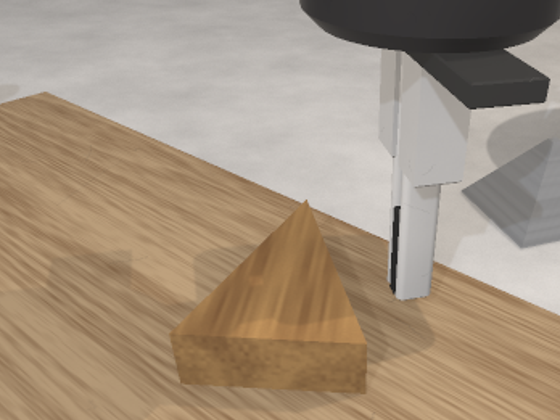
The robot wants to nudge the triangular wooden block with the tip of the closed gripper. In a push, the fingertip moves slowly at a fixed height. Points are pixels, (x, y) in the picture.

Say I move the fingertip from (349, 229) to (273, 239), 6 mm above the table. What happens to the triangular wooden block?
It slides, and turns counterclockwise by about 20° (seen from above).
